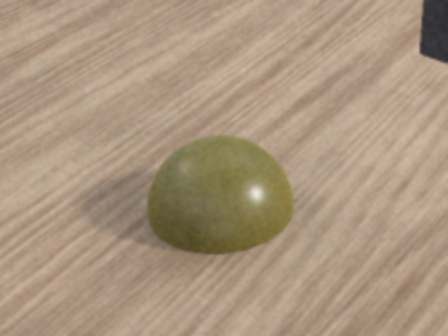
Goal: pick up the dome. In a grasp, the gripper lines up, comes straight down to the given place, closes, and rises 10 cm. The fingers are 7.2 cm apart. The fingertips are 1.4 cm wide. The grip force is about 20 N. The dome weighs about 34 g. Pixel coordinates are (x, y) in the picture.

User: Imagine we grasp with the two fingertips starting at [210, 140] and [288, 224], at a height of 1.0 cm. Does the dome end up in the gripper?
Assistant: Yes.
